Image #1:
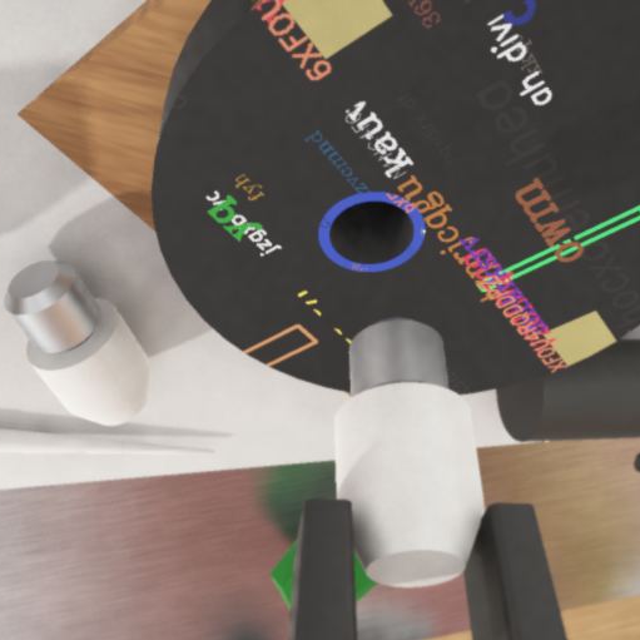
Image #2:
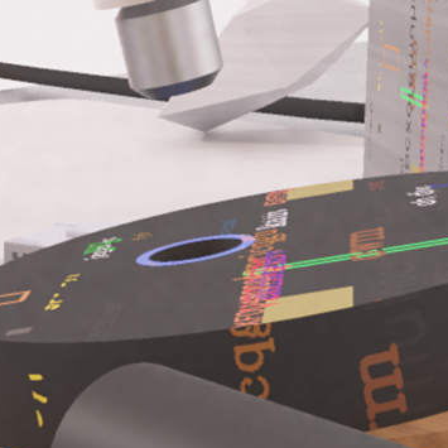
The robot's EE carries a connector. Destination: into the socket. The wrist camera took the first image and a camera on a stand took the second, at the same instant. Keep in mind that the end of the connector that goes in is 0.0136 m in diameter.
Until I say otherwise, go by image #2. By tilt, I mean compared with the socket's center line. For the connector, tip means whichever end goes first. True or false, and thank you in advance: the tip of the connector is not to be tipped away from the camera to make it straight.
True
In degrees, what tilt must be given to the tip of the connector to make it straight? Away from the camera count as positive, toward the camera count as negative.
-3°
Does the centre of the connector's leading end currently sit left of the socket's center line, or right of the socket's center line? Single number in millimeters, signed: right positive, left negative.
+1.9
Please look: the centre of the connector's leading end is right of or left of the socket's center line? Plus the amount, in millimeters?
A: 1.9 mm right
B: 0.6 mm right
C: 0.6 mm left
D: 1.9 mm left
A
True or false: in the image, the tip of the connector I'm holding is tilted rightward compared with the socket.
True
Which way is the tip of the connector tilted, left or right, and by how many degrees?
Right, 3 degrees
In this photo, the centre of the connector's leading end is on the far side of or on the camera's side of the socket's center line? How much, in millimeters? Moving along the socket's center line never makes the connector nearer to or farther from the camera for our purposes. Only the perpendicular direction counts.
Camera's side, 0.8 mm
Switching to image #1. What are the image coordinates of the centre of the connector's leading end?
(395, 337)
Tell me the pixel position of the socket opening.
(371, 233)
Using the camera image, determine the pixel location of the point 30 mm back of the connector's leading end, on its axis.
(412, 530)
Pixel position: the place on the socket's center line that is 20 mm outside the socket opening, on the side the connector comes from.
(380, 324)
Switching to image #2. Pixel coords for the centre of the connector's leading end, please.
(180, 90)
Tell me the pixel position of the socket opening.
(195, 250)
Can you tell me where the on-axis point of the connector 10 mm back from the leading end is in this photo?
(164, 21)
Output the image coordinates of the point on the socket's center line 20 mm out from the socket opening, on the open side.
(171, 114)
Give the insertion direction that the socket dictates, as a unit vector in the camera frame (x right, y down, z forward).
[0.19, 0.95, 0.23]
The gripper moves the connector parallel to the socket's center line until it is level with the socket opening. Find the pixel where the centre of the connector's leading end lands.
(208, 248)
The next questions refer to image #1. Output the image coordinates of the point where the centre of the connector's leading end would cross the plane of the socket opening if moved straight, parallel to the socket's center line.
(383, 230)
